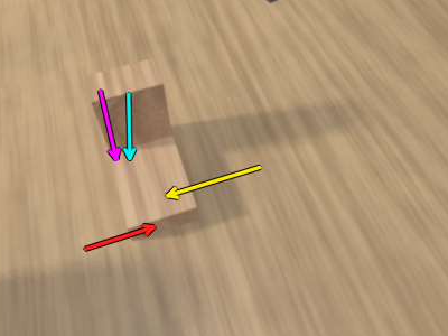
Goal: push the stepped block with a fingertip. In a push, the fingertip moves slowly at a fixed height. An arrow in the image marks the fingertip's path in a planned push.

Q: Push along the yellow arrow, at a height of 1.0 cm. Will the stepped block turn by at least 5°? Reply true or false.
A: true
